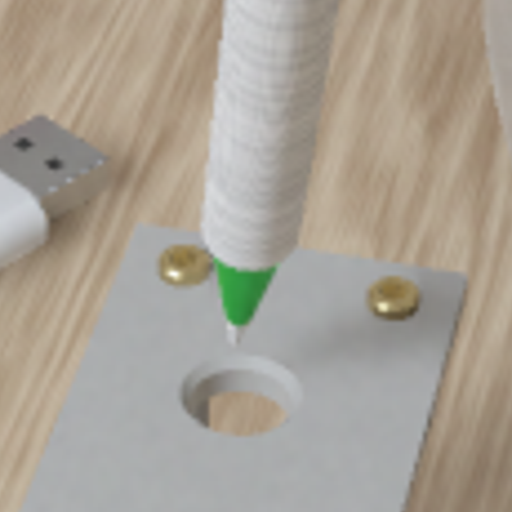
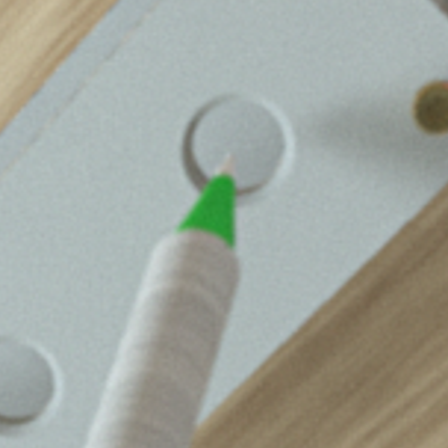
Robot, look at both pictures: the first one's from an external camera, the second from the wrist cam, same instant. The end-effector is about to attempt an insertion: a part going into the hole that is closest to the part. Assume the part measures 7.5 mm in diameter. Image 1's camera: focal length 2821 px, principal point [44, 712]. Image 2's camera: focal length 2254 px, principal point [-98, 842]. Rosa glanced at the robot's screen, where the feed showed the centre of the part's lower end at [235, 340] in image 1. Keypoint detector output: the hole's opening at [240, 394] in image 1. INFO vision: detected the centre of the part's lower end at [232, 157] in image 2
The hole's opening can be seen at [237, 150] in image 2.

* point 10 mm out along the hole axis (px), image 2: [233, 178]
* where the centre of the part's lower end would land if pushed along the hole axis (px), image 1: [233, 391]
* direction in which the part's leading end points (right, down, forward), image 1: [-0.01, 0.39, 0.92]
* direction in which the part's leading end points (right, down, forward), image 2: [0.27, -0.73, 0.62]

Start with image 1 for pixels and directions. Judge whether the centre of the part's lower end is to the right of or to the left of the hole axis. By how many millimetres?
0.6 mm left

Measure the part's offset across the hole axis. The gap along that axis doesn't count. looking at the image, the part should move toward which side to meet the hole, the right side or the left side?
the right side
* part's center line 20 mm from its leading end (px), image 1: [254, 204]
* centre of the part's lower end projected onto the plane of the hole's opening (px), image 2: [234, 143]

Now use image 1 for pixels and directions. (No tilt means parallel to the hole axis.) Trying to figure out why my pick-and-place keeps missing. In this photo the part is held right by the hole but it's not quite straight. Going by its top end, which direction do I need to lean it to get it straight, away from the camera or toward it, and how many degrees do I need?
Away from the camera, 19.5°

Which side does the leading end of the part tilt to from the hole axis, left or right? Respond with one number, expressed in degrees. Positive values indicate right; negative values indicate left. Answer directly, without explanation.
-3.1

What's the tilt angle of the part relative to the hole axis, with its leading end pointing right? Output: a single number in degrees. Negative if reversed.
-3.1
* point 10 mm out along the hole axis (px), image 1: [244, 299]
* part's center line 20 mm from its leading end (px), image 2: [188, 291]

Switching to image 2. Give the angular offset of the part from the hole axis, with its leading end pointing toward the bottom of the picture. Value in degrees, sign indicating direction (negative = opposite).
-18.5

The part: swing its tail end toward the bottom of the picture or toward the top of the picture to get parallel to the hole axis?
up
